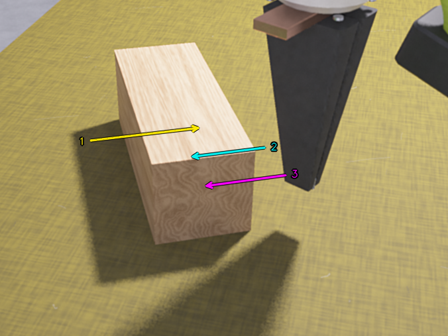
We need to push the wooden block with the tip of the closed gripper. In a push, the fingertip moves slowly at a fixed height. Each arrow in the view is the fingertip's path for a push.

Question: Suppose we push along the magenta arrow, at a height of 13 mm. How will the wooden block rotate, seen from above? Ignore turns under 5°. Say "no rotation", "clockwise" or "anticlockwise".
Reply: clockwise
